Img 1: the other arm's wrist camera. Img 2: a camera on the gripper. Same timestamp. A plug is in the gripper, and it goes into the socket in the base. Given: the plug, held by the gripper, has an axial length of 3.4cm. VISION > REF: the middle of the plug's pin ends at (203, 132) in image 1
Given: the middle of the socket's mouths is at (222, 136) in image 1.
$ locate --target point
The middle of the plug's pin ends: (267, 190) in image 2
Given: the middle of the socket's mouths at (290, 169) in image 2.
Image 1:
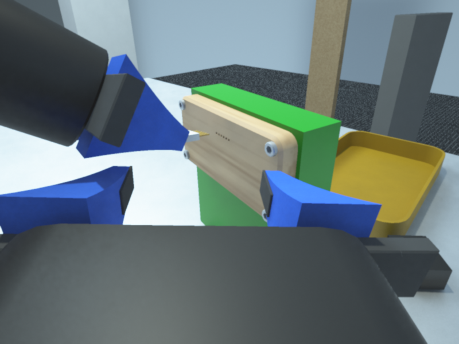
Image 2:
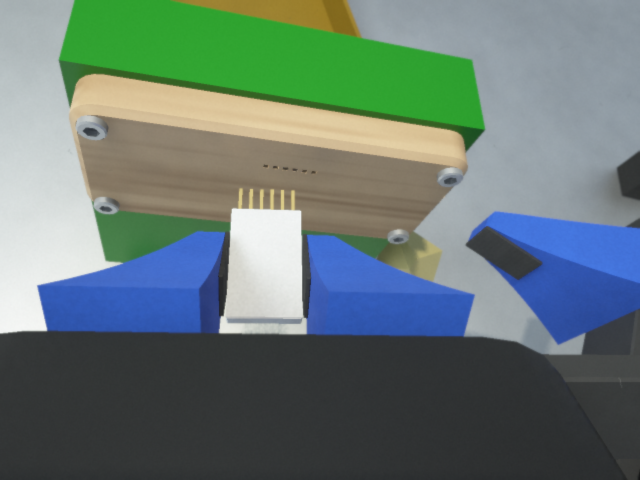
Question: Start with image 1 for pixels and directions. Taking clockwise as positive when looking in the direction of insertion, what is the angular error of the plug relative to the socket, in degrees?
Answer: -9°
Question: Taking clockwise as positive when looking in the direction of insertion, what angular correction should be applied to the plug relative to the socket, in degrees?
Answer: 9°
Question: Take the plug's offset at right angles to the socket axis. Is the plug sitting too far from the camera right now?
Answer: Yes
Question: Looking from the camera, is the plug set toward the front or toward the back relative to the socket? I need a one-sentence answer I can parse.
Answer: It is set toward the back.
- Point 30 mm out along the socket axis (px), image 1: (172, 149)
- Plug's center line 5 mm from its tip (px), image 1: (195, 133)
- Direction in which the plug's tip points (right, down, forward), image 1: [0.83, -0.21, 0.51]
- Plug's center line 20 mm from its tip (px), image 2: (265, 262)
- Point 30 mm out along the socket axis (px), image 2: (289, 276)
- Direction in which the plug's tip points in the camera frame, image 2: [-0.03, -0.87, 0.50]
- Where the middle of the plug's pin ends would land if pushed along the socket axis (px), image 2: (267, 161)
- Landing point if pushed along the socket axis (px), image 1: (216, 129)
